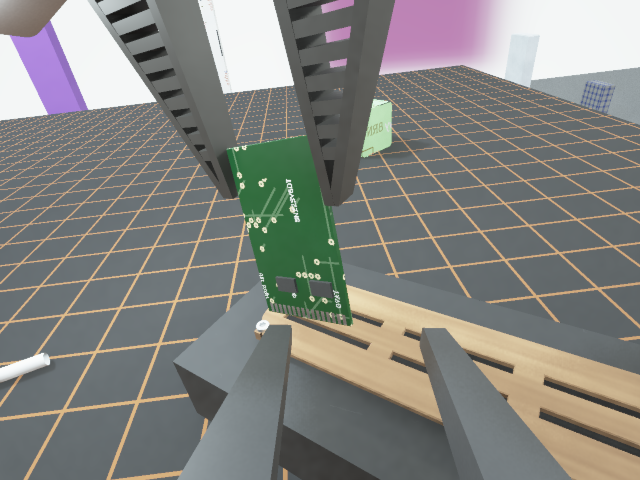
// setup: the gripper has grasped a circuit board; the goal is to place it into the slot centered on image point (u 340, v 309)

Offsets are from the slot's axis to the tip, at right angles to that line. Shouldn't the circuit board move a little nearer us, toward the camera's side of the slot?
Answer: No

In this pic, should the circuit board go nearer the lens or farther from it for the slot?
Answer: Farther

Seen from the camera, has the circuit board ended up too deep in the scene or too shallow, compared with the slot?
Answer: Too shallow

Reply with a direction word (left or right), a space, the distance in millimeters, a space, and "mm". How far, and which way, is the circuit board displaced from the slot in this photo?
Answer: left 11.9 mm

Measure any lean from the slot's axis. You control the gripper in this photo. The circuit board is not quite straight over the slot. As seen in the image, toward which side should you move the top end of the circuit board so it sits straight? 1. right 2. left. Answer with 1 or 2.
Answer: 1

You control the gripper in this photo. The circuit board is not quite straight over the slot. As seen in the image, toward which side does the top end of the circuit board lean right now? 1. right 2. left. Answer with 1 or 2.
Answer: 2

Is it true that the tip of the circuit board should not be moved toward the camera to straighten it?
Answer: Yes
